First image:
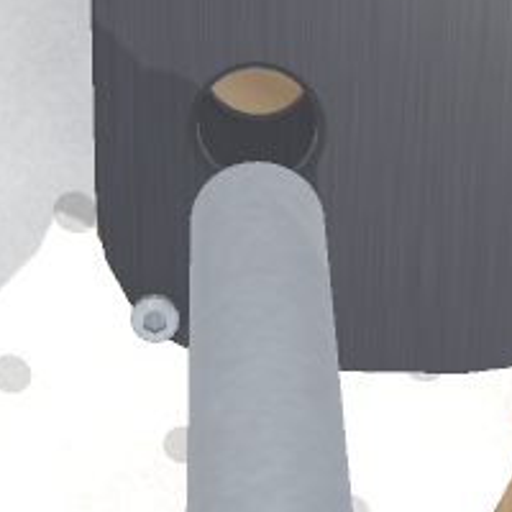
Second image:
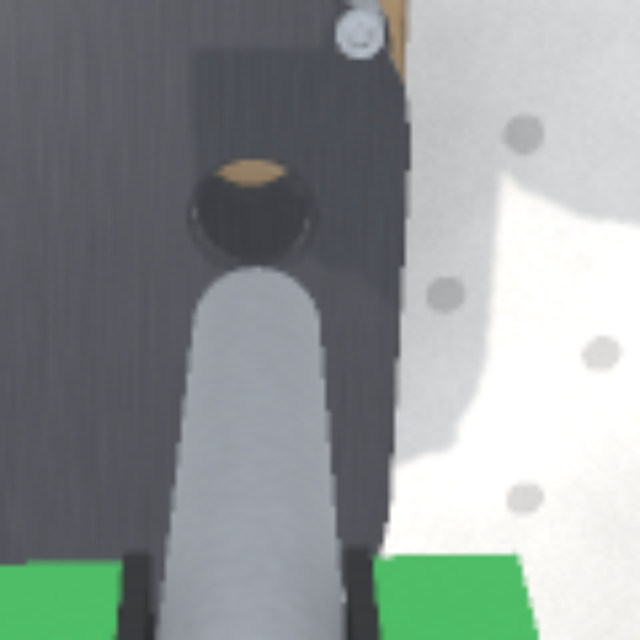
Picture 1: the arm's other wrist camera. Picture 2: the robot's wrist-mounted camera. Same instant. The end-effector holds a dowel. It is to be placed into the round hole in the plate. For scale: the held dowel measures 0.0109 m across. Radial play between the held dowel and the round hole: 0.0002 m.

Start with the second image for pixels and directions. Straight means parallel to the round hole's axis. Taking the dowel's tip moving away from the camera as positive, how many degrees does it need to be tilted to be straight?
-7°
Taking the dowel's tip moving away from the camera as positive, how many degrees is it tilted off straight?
7°
